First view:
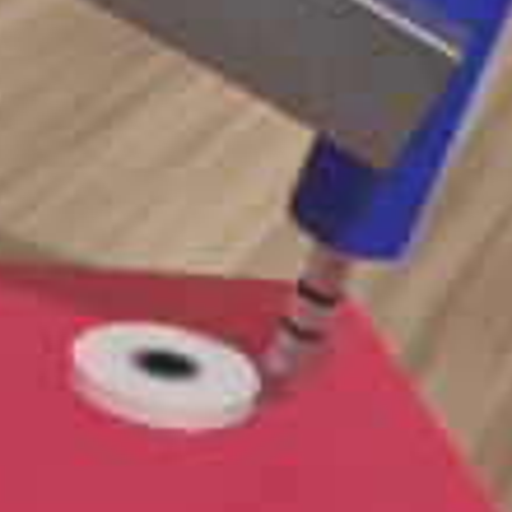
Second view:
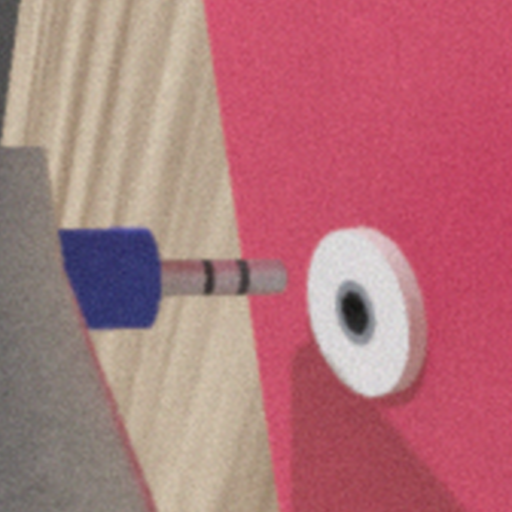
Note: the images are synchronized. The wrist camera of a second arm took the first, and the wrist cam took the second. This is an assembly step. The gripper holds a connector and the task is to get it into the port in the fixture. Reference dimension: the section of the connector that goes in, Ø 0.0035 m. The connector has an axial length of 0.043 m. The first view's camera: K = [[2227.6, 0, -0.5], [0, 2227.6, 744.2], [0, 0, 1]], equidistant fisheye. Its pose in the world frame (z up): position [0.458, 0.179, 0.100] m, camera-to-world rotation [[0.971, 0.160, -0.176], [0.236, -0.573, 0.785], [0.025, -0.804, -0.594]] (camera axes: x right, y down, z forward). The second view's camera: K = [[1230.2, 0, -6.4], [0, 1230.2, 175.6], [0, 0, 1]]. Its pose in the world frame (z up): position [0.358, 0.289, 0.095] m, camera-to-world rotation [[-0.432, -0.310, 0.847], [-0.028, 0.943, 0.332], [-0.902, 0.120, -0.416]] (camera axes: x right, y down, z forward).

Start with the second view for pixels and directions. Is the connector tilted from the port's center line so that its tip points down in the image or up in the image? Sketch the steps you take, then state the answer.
Tip at [283, 276]
10 mm back along its center line: [185, 277]
If it were straight, that would be at [192, 292]
The difference has a component of 16.2 px up in the image
At about 10.56 px/mm, that's 16.2 / 10.56 = 1.5 mm
Its back end leans asin(1.5 / 10) = 9° that way, so its tip points down in the image
=> Down

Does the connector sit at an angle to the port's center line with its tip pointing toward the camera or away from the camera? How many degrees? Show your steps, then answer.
Tip at [283, 276]
10 mm back along its center line: [185, 277]
If it were straight, that would be at [192, 292]
The difference has a component of 4.8 px away from the camera
At about 4.68 px/mm, that's 4.8 / 4.68 = 1.0 mm
Its back end leans asin(1.0 / 10) = 6° that way, so its tip points toward the camera
=> Toward, 6°

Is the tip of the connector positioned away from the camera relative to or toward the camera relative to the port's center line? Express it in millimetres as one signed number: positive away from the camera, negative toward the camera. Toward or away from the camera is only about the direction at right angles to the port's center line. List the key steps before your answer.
The second view: tip at [283, 276], port at [355, 312]
The first view: tip at [284, 372], port at [165, 364]
Let g be the gap along the axis, d the offset away from the second view's camera, and s the offset downward in the second view
s ≈ -4.5 mm
In the second view it looks 5.8 mm out along the axis: 0.84 g + 0.55 d + 0.01 s = 5.8
In the first view it looks 9.3 mm across the axis (right is positive): 0.91 d - 0.42 s = 9.3
Solving: g = 1.6 mm, d = 8.1 mm
=> 8.1

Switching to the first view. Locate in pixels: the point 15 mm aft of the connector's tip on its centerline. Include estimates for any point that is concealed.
[350, 215]

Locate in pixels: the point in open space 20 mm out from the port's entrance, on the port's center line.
[209, 132]

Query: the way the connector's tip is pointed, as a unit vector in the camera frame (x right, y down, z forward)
[-0.27, 0.71, 0.65]

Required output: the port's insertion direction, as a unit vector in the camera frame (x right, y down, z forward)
[-0.13, 0.81, 0.57]

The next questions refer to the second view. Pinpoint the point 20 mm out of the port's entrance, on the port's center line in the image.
[157, 350]

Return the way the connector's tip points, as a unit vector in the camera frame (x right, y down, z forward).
[0.98, 0.00, 0.19]

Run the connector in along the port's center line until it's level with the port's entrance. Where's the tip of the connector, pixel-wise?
[297, 274]

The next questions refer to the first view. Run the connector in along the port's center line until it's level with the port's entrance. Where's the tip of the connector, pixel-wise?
[280, 390]

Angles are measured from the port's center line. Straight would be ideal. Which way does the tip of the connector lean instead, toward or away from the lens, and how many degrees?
Away from the lens, 5°
